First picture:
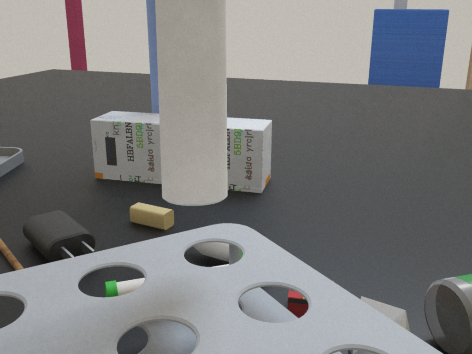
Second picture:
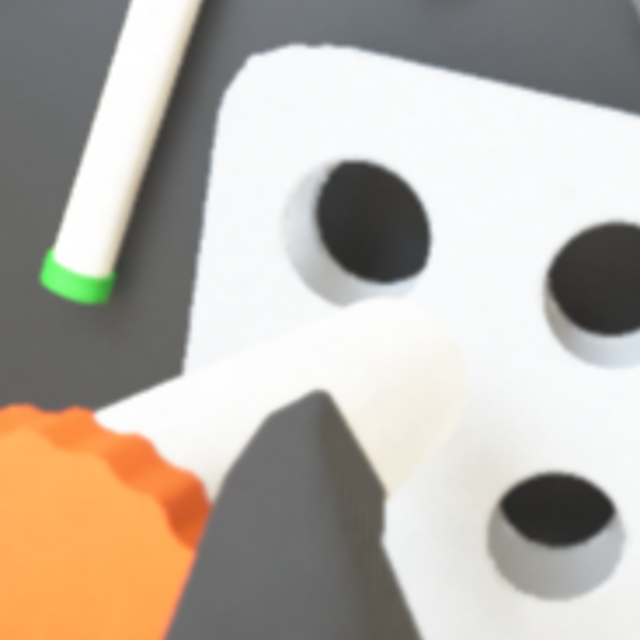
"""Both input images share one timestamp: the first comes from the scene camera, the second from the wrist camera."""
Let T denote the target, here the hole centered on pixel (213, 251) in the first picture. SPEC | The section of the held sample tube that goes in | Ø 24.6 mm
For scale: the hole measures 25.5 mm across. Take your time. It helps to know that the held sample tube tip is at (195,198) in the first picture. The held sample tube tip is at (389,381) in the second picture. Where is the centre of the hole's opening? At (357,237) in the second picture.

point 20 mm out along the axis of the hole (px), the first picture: (212,208)
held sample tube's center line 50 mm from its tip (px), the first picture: (192,62)
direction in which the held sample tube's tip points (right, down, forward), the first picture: [0.00, 0.98, 0.21]
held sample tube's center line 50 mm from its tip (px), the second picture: (290,450)
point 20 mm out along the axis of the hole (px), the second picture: (336,255)
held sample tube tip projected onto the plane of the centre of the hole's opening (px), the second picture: (414,338)
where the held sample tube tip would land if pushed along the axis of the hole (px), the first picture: (196,273)
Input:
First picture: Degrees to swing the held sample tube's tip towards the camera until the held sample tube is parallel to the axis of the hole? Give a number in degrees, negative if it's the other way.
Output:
-7
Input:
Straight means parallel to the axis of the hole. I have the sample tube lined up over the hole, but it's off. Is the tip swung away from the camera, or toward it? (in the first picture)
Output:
Toward the camera.
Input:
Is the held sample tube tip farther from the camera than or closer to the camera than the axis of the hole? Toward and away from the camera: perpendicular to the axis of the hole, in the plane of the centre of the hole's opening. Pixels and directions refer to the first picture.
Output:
closer
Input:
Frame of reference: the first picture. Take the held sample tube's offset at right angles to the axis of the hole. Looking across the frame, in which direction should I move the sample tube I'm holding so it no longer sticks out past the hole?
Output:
To the right.
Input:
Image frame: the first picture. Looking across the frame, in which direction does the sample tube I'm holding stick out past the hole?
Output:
To the left.
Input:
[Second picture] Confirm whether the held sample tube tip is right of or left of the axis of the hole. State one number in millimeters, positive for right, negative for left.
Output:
9.4
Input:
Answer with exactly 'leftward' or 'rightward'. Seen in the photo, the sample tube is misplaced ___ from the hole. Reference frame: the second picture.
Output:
rightward
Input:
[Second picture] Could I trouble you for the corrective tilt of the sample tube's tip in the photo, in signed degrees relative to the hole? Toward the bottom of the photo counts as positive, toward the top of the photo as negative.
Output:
-4°
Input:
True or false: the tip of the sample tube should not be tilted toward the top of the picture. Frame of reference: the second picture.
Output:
False
